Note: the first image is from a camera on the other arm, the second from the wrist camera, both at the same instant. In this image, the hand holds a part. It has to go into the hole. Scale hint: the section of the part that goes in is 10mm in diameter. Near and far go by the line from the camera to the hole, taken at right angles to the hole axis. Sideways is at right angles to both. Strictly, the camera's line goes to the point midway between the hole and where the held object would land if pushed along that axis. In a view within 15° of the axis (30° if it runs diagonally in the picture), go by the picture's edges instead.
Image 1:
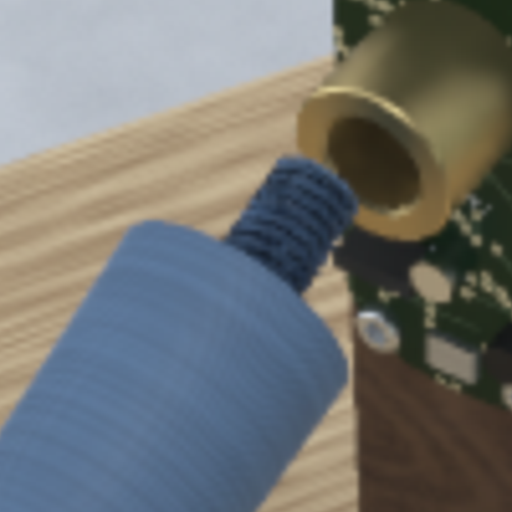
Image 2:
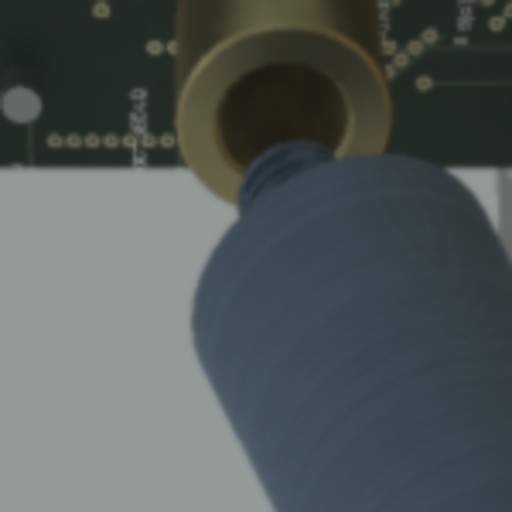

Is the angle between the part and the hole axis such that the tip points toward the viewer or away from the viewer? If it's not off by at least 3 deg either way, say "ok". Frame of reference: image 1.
toward
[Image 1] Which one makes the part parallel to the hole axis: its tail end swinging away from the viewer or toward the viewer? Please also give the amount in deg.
11.7 deg toward
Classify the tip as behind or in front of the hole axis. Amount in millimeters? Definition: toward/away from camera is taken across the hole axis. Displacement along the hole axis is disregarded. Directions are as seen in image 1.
2.1 mm behind
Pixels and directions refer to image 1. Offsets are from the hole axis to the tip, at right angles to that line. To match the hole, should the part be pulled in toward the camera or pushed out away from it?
Pulled in
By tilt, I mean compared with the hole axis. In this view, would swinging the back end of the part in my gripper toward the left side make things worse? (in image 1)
No
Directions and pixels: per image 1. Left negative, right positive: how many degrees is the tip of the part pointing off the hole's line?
-8.0°
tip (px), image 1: [318, 185]
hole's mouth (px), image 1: [370, 166]
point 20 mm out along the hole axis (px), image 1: [259, 288]
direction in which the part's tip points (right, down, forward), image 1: [0.52, -0.65, 0.55]
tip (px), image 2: [289, 189]
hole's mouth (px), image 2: [283, 125]
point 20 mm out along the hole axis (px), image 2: [292, 264]
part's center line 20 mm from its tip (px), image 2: [359, 326]
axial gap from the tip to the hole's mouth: 4.7 mm
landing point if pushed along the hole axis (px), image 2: [287, 157]
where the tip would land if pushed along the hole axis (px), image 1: [343, 158]
